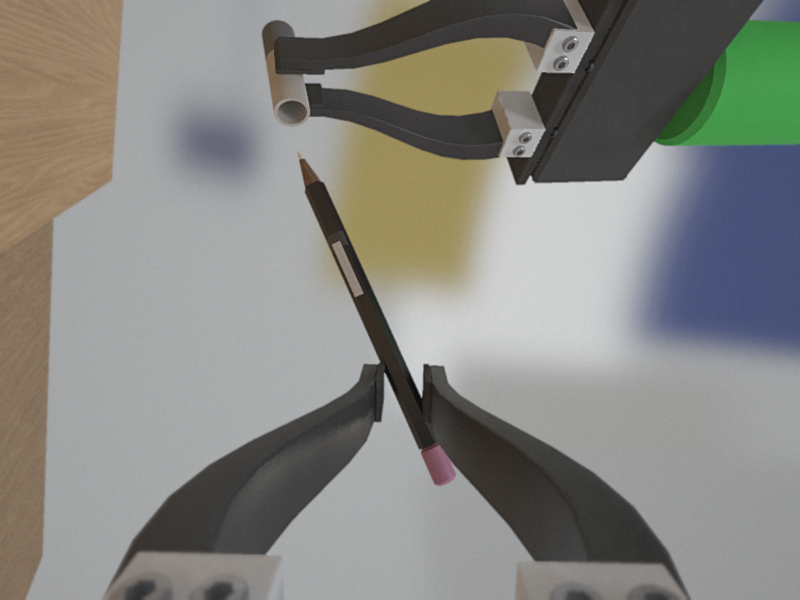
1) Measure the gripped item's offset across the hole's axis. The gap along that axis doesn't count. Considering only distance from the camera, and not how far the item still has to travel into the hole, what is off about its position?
It is too close to the camera
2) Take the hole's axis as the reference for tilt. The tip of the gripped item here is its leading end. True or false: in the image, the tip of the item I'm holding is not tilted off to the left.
False
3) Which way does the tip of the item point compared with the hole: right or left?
Left
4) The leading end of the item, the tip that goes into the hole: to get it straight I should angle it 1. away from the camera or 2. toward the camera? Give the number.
1
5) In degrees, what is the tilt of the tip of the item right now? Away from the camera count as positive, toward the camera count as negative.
-12.6°
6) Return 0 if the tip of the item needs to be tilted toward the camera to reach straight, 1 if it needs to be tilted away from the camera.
1
